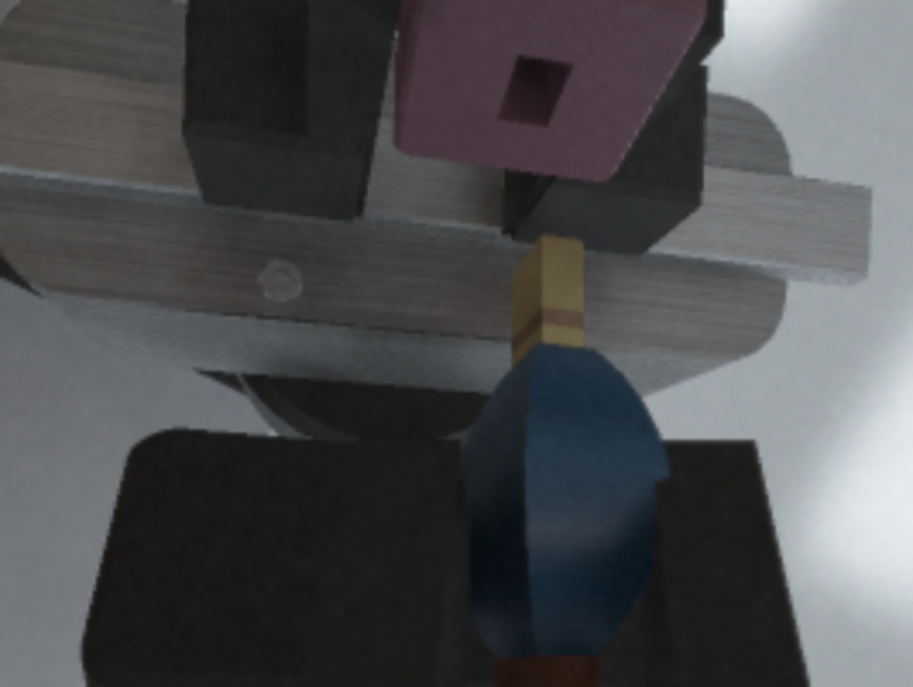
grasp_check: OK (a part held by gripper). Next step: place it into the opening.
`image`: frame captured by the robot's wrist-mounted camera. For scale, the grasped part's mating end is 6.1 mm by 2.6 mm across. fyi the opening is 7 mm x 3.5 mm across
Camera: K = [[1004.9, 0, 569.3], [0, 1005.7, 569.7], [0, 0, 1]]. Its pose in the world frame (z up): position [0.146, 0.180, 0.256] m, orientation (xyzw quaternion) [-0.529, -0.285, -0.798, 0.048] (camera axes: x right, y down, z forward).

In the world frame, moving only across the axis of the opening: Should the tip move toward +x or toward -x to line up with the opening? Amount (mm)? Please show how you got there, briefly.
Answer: Move to the right ≈ -0.9 mm, along [-0.41, 0.24, 0.88]
Move further from the camera ≈ -1.1 mm, along [0.87, 0.38, 0.30]
x: -0.9 × -0.41 + -1.1 × 0.87 = -0.6 mm
Final answer: -x, 0.6 mm
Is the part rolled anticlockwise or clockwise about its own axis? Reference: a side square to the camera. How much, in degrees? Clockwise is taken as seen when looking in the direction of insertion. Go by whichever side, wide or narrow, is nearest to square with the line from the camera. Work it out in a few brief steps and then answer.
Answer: Across its tip, its midline runs from (526, 253) to (565, 259)
Square to the camera, that would run from (525, 256) to (566, 256)
So it's rolled about 19° clockwise
Final answer: clockwise, 19°
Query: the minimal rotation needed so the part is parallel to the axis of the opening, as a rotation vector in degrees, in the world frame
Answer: [0, 0, -1]
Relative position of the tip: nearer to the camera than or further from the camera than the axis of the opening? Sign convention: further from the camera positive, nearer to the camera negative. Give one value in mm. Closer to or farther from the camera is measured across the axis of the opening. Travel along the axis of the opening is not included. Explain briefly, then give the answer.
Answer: Tip at (545, 256), opening at (533, 93)
Gap along the axis ≈ 10.5 mm
Pushed straight in, it lands at (546, 103)
Its miss has a component of 10.4 px further from the camera
Scale that way ≈ 9.25 px/mm
Offset = 10.4 / 9.25 = 1.1 mm
Final answer: 1.1
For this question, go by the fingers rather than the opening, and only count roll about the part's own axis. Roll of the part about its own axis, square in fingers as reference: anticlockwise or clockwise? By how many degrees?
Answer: clockwise, 20°
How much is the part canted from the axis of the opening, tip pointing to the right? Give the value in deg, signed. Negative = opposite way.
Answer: 0
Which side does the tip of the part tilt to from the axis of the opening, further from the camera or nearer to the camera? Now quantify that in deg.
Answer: nearer, 1°
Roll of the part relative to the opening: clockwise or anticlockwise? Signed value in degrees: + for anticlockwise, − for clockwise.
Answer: -6
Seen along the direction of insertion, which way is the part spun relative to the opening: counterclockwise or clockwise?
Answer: It's spun clockwise.
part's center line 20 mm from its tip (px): (545, 567)
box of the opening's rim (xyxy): [496, 54, 574, 127]
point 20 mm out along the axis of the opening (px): (531, 394)
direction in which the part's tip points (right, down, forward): [0.00, -0.99, 0.12]
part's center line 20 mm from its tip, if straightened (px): (544, 566)
